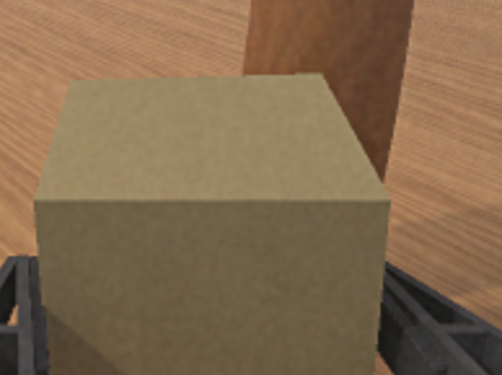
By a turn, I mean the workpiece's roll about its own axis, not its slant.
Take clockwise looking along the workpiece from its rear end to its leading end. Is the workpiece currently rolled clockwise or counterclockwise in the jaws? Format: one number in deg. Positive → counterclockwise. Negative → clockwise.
5
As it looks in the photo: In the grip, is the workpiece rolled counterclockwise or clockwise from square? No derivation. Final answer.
Counterclockwise
